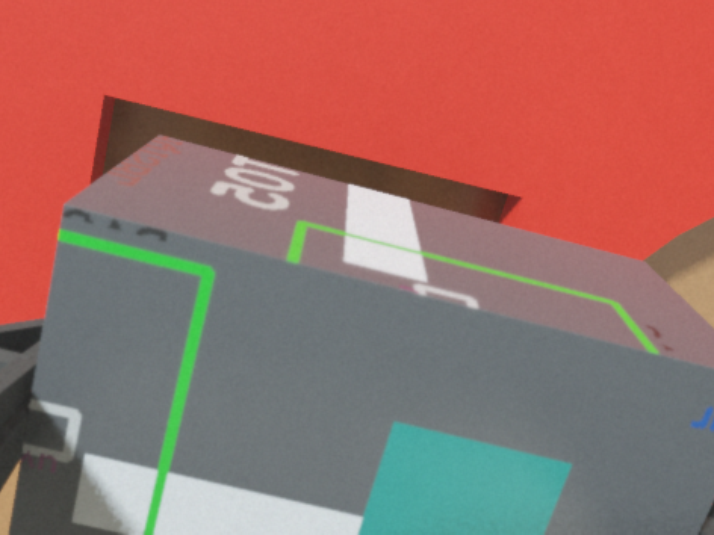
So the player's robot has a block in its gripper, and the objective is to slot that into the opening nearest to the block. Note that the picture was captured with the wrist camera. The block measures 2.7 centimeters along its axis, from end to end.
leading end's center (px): (359, 361)
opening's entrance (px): (284, 287)
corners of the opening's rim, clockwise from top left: (104, 94), (523, 197), (433, 446), (59, 372)
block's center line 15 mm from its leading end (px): (358, 434)
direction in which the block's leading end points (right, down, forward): [0.00, -0.26, 0.96]
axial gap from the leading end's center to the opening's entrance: 18.2 mm
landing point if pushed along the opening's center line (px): (353, 291)
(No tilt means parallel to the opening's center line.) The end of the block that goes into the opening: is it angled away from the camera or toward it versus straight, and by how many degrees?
Away from the camera, 3°
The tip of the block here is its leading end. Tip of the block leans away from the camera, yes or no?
Yes
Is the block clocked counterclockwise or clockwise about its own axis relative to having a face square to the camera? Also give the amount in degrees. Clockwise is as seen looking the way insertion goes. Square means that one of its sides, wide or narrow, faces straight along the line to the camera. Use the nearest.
15 degrees clockwise
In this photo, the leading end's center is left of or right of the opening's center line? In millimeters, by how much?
10.1 mm right
